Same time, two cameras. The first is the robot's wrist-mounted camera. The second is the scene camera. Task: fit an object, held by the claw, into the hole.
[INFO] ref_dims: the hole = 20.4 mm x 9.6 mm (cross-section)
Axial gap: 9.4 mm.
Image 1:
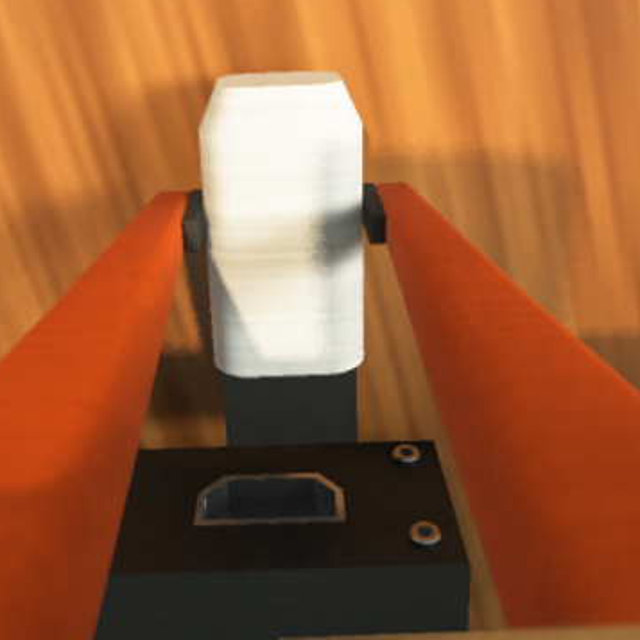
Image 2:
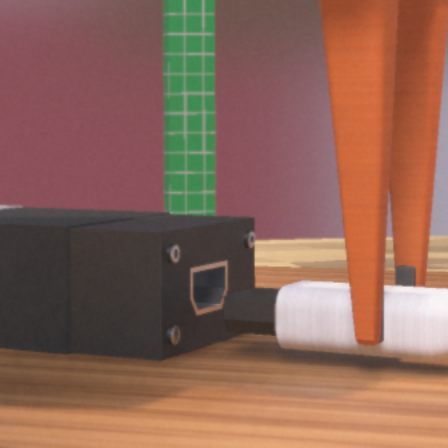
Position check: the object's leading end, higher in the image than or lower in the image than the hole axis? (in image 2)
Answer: Lower
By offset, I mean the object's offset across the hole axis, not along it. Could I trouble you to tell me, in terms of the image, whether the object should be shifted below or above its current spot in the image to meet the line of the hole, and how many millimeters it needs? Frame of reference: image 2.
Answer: Above, 4.9 mm
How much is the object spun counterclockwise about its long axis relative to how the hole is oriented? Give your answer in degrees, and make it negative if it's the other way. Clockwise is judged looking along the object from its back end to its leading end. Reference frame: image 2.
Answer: 1
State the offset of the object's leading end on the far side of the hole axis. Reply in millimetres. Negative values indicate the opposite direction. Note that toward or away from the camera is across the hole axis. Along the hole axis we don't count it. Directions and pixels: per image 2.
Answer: -3.1
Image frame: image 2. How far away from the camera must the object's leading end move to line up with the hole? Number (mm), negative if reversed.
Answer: 3.1
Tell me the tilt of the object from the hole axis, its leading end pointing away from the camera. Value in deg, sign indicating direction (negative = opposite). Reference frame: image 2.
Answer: 0
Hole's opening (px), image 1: (270, 497)
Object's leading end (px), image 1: (291, 429)
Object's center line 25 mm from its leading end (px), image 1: (286, 283)
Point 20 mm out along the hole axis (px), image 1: (264, 385)
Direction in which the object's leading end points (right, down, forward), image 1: [0.04, 0.95, 0.32]
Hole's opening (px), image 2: (209, 288)
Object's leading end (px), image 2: (238, 309)
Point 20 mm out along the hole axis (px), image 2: (285, 292)
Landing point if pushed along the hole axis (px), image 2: (203, 307)
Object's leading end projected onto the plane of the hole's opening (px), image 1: (293, 479)
